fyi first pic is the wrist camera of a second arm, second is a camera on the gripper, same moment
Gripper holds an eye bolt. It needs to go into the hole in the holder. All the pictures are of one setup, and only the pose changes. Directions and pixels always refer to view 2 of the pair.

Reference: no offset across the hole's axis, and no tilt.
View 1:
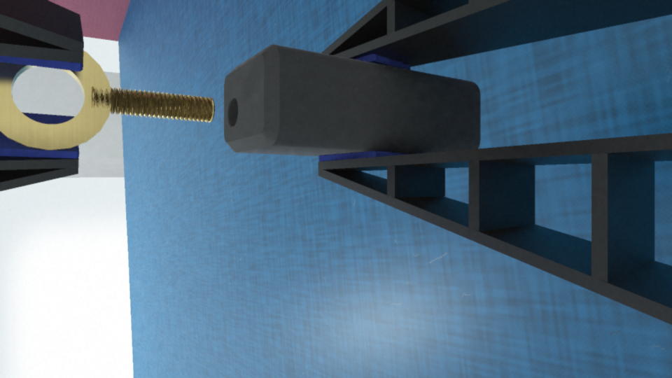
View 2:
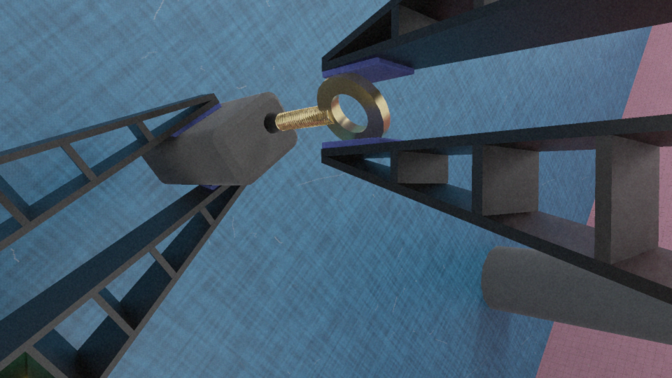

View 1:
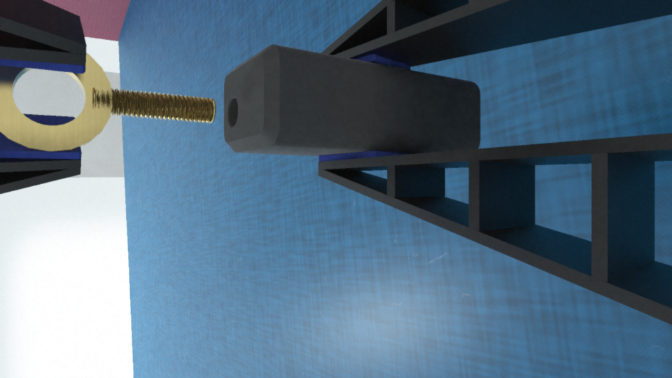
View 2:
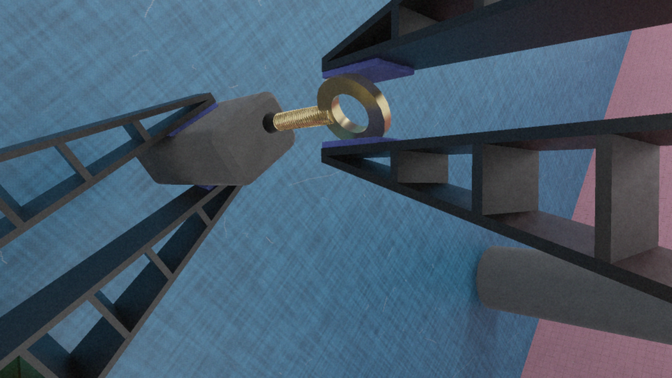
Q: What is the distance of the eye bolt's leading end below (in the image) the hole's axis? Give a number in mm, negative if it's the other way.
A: -0.1
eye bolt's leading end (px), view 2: [279, 121]
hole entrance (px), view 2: [271, 123]
